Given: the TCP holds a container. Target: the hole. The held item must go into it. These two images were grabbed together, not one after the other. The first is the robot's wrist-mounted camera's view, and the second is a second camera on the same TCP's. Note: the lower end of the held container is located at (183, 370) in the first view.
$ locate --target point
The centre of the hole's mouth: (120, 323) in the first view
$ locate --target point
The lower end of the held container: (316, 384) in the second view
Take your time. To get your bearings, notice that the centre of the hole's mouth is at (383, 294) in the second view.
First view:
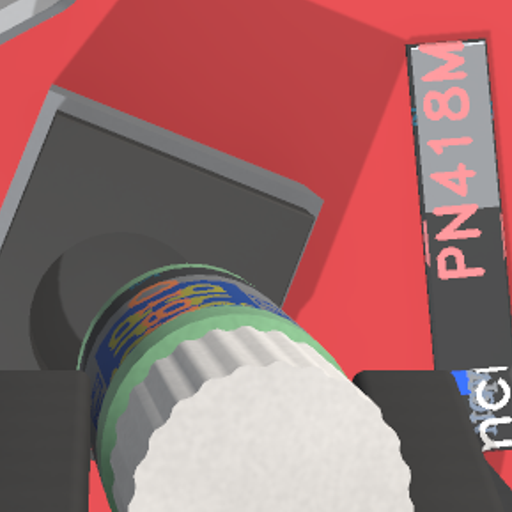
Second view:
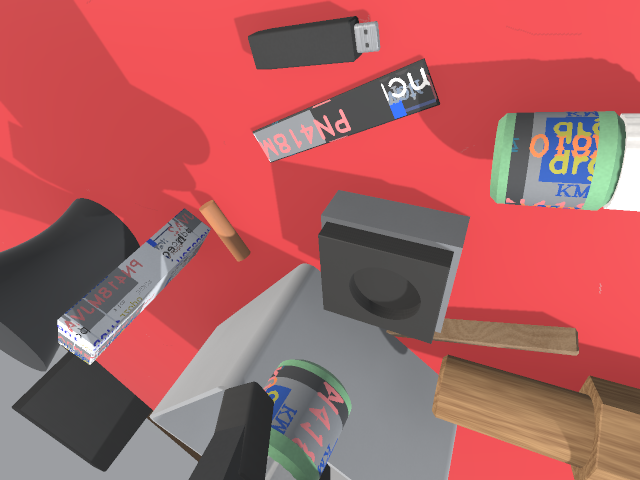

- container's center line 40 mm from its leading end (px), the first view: (270, 506)
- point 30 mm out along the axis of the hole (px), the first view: (126, 384)
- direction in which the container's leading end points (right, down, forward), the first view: [-0.14, 0.05, 0.99]
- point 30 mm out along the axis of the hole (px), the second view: (358, 357)
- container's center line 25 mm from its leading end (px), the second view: (273, 459)
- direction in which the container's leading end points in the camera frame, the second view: [0.46, -0.53, 0.71]
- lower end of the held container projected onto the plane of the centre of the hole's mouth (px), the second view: (363, 283)
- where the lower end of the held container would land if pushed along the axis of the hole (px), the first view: (159, 281)

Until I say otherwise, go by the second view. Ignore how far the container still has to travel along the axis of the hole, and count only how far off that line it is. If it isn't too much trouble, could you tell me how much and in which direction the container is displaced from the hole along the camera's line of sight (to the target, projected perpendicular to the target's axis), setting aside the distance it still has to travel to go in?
1.3 mm toward the camera

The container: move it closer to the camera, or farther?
Farther

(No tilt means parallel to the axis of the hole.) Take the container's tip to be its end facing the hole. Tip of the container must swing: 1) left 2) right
1

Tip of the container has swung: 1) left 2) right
2

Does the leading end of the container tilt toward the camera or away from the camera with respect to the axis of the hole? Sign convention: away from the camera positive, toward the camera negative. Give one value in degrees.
4

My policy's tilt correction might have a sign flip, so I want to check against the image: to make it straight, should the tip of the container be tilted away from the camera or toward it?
The tip should be tilted toward the camera.
